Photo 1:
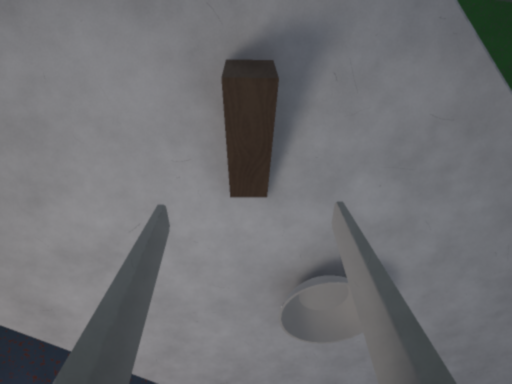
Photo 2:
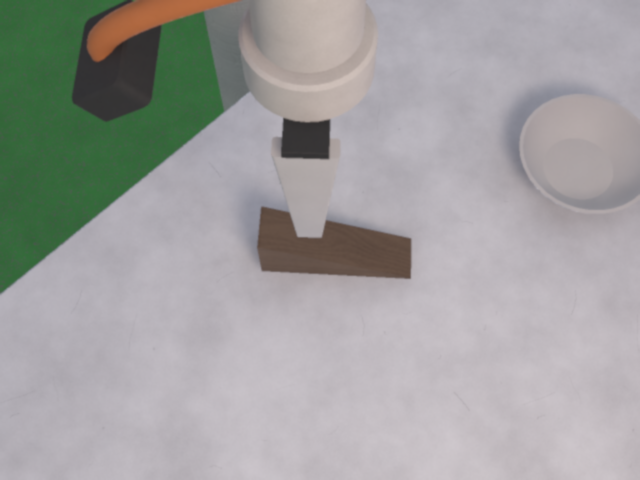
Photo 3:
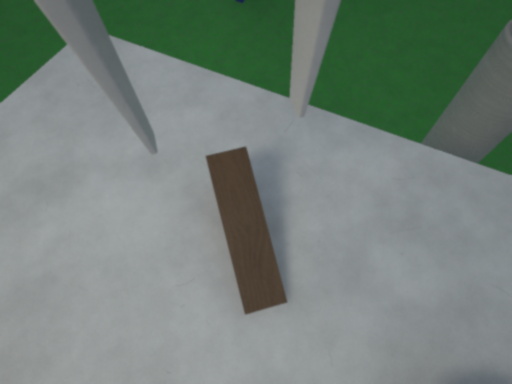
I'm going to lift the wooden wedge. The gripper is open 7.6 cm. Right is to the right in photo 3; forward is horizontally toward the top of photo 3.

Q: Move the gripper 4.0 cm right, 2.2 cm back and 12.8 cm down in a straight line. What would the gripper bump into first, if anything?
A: The wooden wedge
